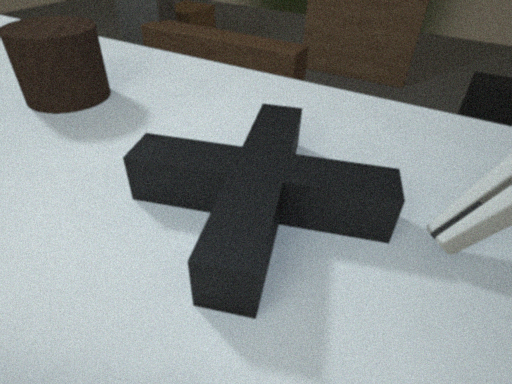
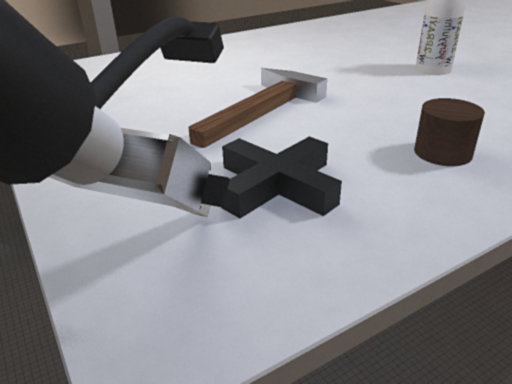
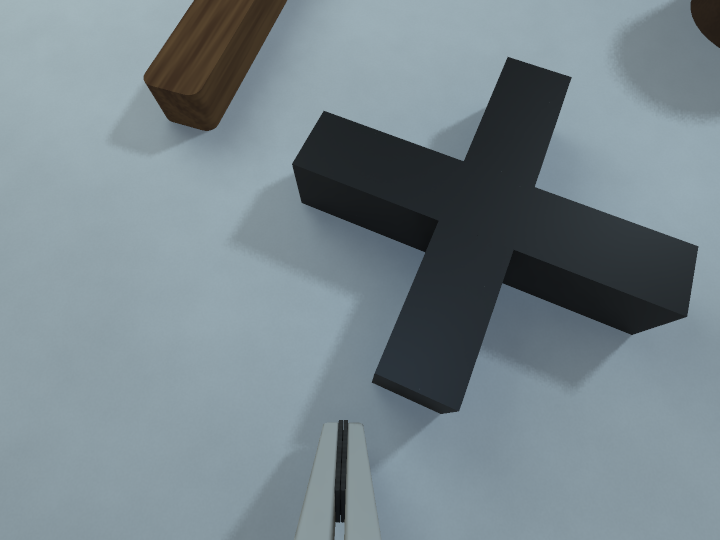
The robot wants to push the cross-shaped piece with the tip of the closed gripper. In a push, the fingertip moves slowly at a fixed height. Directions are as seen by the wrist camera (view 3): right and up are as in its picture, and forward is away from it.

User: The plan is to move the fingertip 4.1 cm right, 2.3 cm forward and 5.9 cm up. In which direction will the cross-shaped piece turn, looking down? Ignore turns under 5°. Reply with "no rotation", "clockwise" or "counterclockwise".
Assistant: no rotation

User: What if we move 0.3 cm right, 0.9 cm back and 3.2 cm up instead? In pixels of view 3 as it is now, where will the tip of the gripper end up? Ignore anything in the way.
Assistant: [352, 345]

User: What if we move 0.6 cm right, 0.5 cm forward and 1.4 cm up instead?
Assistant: [362, 388]
